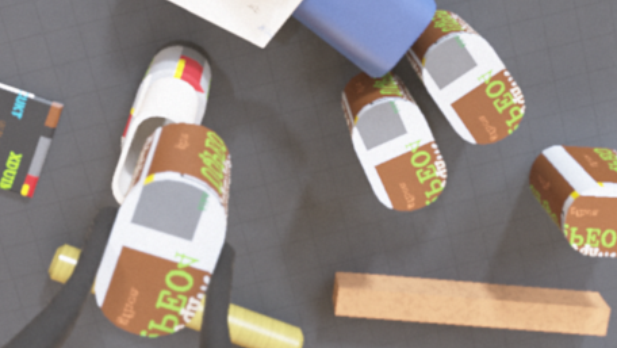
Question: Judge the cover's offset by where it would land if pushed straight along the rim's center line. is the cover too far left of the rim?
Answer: no

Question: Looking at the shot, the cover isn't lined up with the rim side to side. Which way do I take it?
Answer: Left

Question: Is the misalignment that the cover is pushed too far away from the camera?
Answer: Yes

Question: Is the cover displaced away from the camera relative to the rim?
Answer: Yes
